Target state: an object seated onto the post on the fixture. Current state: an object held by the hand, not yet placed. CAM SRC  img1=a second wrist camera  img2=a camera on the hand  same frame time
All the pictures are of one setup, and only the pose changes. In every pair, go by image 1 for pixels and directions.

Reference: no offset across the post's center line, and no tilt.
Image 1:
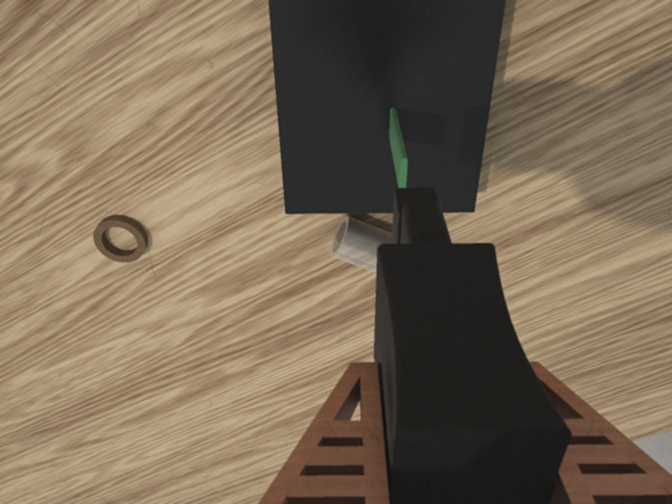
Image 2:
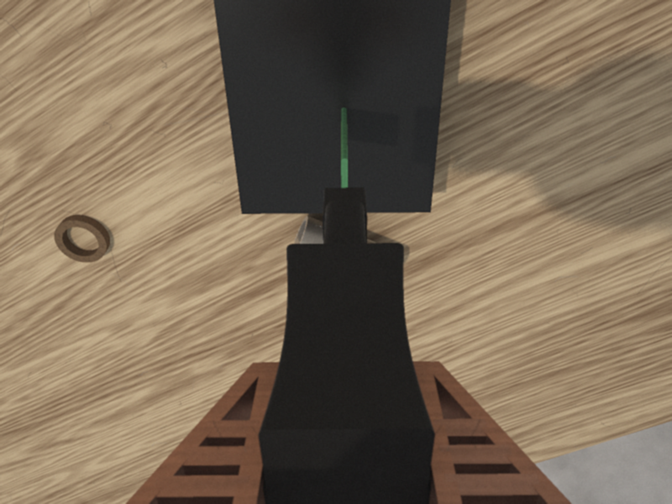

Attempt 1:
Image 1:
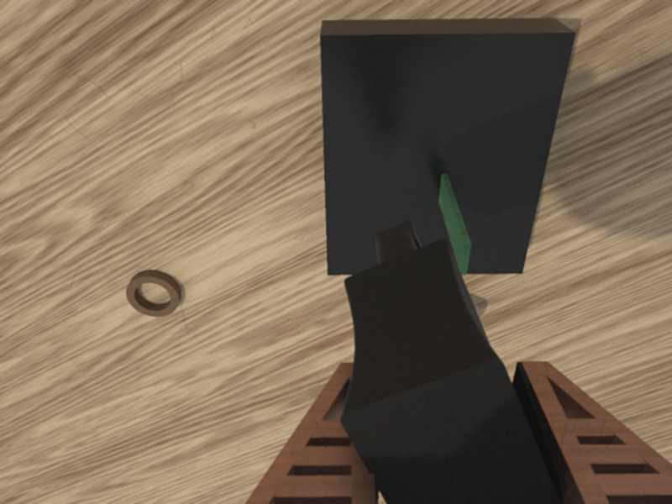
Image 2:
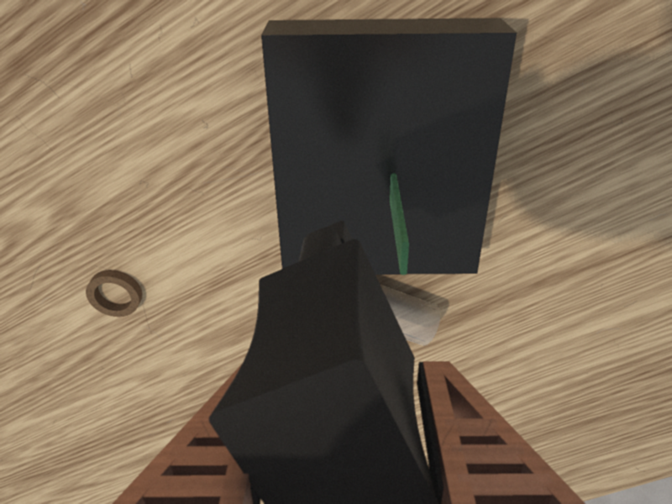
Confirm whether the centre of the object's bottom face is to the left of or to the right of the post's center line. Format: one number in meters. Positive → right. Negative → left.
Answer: -0.017

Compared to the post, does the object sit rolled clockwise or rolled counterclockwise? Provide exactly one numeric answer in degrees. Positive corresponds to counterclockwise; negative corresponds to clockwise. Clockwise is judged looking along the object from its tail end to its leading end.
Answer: 24
